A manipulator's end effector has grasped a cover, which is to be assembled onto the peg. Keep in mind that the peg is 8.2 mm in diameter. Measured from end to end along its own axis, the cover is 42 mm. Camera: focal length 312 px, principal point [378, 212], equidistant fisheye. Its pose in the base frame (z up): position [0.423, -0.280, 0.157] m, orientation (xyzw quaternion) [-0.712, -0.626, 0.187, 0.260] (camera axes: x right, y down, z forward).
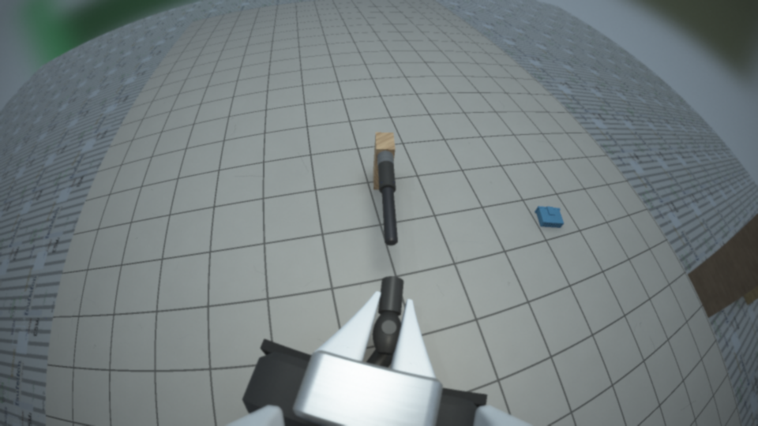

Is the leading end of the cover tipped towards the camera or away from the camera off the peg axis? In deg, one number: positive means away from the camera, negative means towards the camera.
-2
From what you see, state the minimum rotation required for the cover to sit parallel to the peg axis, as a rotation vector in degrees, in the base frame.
[0, -3, 8]
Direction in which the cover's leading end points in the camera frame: [0.11, -0.82, 0.57]
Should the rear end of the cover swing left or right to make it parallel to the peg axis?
Right
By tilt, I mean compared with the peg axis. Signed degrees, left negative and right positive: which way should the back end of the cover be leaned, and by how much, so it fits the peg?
+9°
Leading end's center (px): [392, 280]
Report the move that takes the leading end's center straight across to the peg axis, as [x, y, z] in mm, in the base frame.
[0.0, 0.0, 4.2]
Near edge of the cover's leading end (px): [392, 276]
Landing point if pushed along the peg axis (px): [390, 246]
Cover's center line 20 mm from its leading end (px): [389, 313]
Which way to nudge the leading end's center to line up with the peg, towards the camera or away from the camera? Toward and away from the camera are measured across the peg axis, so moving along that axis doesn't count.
Towards
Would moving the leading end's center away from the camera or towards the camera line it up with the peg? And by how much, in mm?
4.2 mm towards
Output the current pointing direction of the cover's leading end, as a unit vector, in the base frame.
[-0.97, 0.25, 0.05]
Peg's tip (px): [391, 243]
